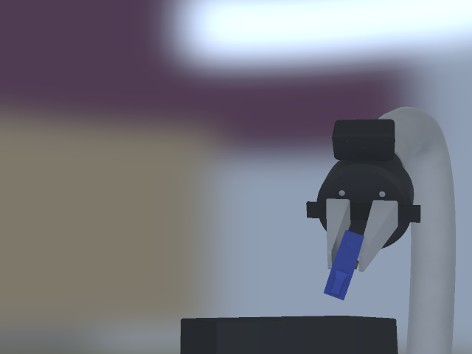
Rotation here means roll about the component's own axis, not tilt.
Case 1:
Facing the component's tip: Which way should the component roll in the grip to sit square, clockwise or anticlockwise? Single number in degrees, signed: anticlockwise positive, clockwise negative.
18

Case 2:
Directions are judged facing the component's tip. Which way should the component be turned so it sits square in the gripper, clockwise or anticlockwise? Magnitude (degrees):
18° anticlockwise

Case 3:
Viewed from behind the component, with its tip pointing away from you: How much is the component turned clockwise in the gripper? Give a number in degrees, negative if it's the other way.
-18
